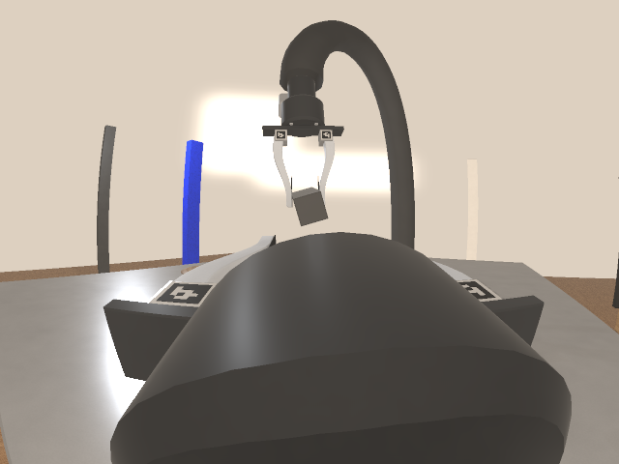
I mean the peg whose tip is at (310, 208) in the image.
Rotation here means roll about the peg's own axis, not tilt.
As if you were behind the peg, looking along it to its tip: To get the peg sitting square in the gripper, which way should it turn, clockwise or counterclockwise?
counterclockwise
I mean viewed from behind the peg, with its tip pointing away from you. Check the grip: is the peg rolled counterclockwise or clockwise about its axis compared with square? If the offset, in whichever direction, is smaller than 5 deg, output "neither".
clockwise
